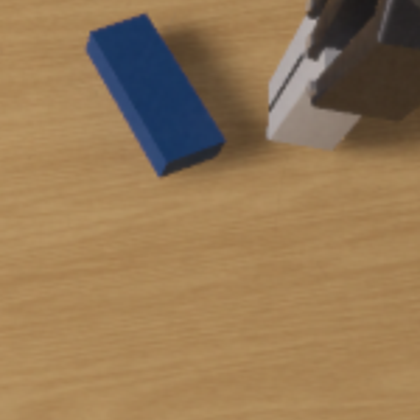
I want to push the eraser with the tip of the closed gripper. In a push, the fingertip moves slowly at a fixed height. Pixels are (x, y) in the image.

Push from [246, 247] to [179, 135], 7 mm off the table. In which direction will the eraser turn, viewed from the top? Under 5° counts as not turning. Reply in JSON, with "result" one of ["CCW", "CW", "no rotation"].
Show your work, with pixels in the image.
In the image, it goes mostly up.
The center of mass is at [152, 93].
The push's line passes through the center of mass.
Pushing up, through the center of mass, slides it with almost no turn.
Answer: {"result": "no rotation"}
